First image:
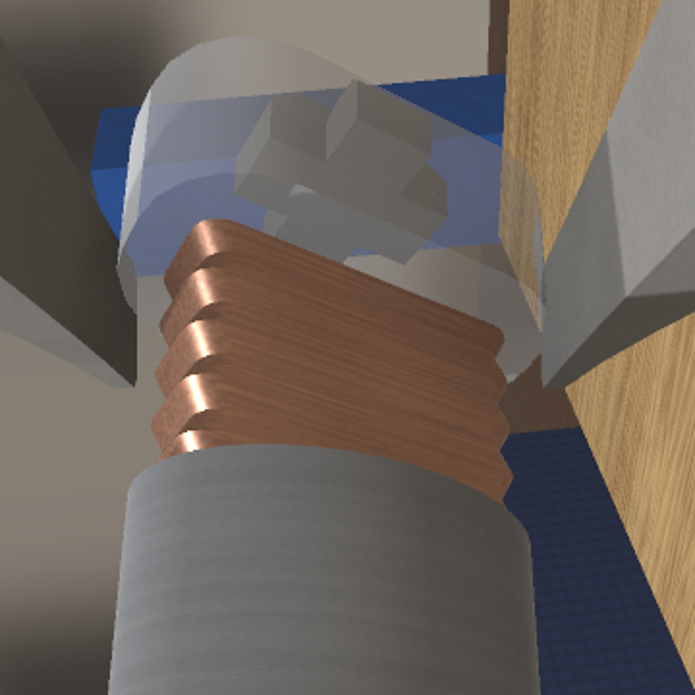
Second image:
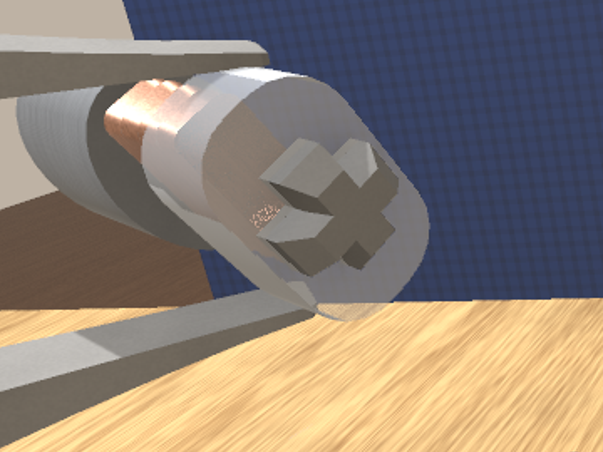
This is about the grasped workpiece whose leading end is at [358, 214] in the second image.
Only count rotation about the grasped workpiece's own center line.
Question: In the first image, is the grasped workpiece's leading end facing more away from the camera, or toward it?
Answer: Away
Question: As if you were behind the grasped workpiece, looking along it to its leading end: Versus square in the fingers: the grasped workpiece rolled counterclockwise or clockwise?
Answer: Clockwise
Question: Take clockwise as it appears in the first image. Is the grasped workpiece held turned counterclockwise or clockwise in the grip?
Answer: Clockwise
